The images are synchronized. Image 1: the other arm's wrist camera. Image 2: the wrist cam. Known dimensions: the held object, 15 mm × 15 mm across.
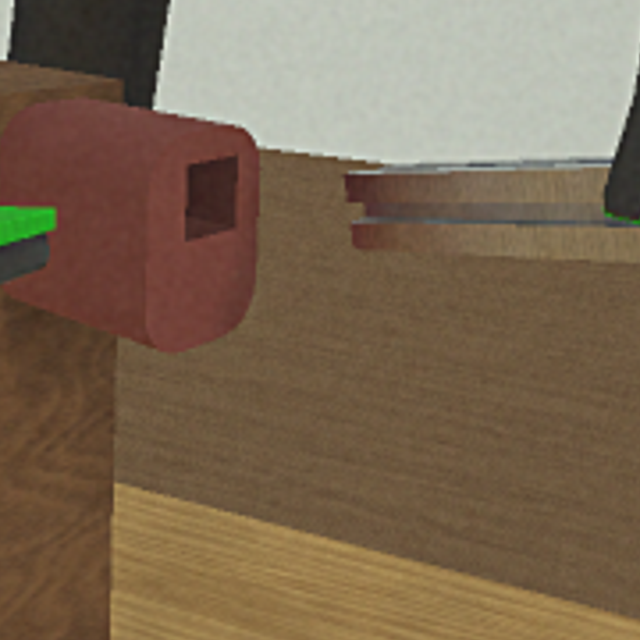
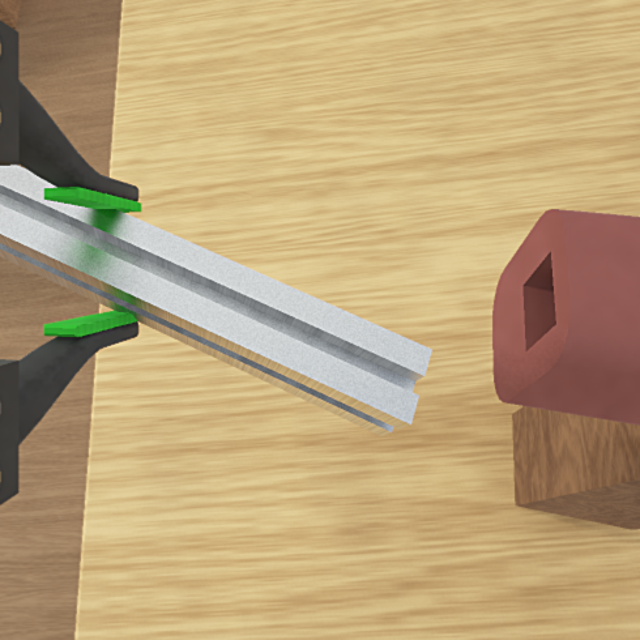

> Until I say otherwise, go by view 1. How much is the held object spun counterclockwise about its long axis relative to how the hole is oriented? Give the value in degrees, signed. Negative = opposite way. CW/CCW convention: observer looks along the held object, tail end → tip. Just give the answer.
1

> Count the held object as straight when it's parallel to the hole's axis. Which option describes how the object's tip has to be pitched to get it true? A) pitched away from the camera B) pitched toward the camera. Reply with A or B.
B

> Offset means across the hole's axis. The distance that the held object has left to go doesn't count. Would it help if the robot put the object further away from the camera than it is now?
No

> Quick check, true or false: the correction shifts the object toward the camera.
True

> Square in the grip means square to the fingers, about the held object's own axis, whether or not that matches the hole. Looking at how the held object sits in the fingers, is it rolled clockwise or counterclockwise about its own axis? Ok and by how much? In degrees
Counterclockwise, 29°

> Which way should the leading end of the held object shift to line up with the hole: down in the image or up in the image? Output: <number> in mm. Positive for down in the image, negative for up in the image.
5.7
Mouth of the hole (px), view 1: [212, 197]
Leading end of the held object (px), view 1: [375, 205]
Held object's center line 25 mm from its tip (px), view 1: [468, 205]
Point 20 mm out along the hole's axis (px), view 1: [291, 216]
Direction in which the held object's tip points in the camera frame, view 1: [-0.60, 0.09, 0.79]
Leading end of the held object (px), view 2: [406, 394]
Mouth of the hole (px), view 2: [538, 303]
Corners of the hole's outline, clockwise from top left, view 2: [550, 250], [556, 324], [526, 351], [522, 285]
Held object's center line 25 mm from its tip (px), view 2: [287, 340]
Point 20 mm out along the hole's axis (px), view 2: [433, 289]
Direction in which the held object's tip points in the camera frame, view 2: [0.91, 0.40, -0.12]
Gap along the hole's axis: 24.1 mm
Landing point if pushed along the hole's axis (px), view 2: [542, 417]
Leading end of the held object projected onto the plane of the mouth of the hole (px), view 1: [282, 185]
